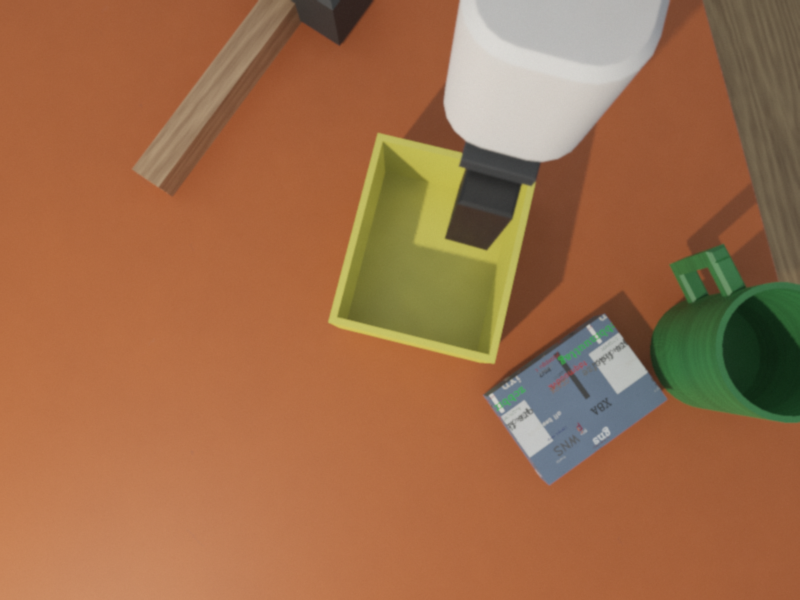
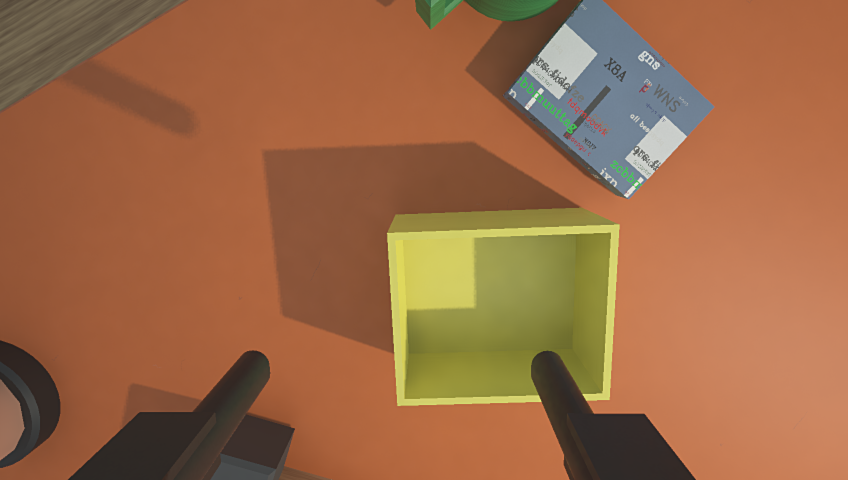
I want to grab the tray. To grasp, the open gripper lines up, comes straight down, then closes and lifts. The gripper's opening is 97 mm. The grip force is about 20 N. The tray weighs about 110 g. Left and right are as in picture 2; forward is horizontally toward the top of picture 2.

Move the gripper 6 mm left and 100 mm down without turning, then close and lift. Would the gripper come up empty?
No

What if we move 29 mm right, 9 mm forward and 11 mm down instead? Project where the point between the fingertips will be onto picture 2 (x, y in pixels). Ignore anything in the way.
[474, 331]

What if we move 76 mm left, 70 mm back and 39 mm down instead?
[254, 456]
